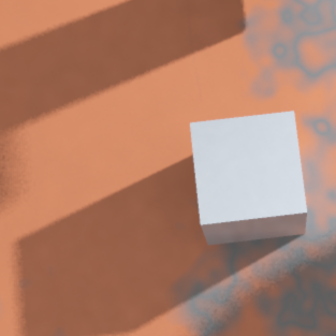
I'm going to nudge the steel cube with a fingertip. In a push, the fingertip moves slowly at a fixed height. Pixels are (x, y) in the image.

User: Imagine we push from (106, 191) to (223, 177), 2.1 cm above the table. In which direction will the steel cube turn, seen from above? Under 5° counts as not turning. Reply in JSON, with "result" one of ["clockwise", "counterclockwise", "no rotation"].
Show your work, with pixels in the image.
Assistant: In the image, it goes mostly right.
The center of mass is at (249, 180). Projected to the push's height, it's at (248, 173).
The push's line passes through the center of mass.
Pushing right, through the center of mass, slides it with almost no turn.
Answer: {"result": "no rotation"}
